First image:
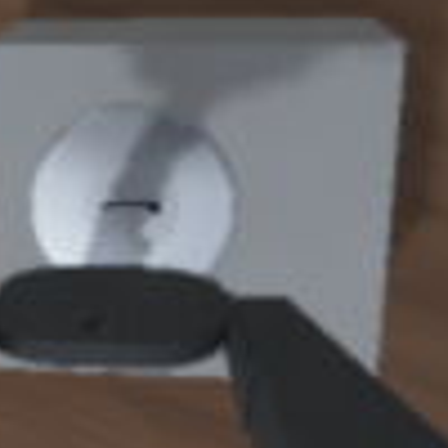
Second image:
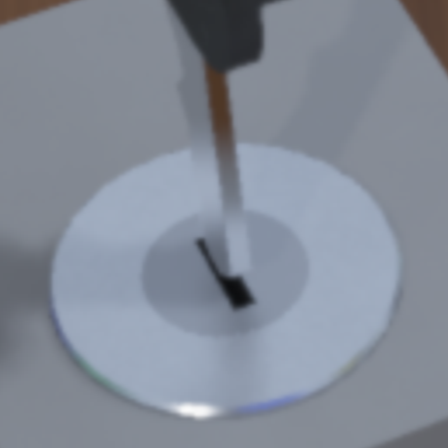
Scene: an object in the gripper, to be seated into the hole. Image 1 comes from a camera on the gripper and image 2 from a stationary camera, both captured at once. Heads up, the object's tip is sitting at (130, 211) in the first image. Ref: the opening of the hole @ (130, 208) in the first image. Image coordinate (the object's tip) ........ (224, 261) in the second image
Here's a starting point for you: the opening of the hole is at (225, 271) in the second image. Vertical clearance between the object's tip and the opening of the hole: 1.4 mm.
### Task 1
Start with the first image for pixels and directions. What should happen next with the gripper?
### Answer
It's lined up and straight, so slide it straight in.
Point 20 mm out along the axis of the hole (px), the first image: (121, 245)
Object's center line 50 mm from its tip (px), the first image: (103, 327)
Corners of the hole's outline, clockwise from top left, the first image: (100, 200), (160, 201), (160, 215), (100, 214)
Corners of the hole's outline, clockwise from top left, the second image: (194, 240), (216, 232), (257, 303), (234, 311)
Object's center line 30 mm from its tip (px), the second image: (192, 17)
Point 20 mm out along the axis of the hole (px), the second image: (204, 116)
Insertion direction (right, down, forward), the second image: [-0.02, 0.62, 0.79]
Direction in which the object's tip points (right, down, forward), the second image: [-0.02, 0.62, 0.78]
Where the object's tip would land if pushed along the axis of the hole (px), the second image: (226, 271)
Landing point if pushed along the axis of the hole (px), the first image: (130, 208)
